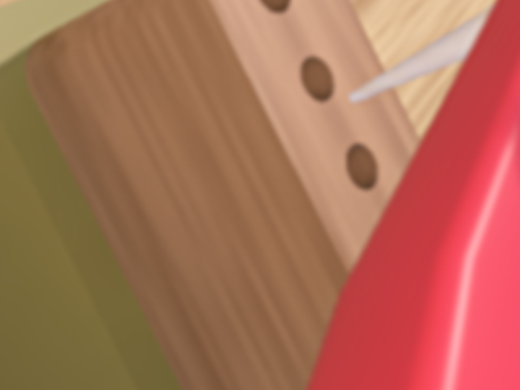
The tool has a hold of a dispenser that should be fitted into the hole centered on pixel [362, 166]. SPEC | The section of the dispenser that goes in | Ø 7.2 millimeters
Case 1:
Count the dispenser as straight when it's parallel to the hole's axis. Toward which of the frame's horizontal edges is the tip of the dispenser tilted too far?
Toward the bottom edge
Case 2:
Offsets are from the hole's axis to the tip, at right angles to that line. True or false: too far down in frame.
False
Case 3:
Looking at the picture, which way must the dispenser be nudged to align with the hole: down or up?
Down
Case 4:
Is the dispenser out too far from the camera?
No
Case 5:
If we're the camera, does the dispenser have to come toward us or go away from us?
away from us
